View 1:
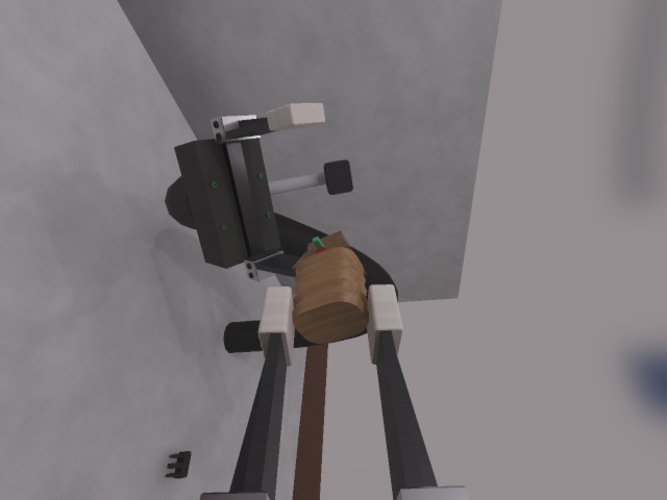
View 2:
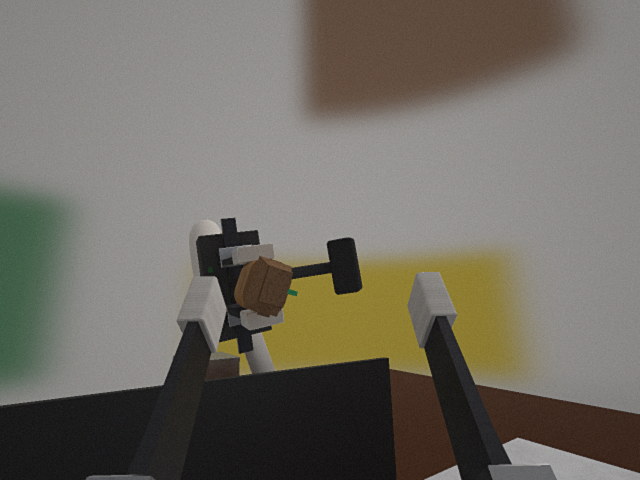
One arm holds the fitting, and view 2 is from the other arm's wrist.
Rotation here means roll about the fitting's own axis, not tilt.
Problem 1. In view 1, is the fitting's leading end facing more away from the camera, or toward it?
Away
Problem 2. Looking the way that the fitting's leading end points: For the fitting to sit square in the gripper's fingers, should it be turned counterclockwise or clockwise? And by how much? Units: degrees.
26.3° clockwise
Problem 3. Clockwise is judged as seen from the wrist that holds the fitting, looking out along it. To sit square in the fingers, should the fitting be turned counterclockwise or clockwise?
Clockwise
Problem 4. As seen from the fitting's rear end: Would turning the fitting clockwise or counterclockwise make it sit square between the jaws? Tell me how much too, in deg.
26.3° clockwise
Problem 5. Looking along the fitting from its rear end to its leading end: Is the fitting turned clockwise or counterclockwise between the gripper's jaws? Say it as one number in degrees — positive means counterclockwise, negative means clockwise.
26.3
